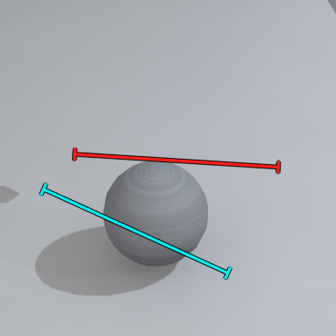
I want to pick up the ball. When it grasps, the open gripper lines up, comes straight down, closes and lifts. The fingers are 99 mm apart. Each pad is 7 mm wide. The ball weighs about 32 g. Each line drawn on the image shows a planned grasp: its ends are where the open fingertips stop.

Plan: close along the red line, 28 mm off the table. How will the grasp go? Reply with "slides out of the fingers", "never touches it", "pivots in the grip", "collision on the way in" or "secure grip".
never touches it
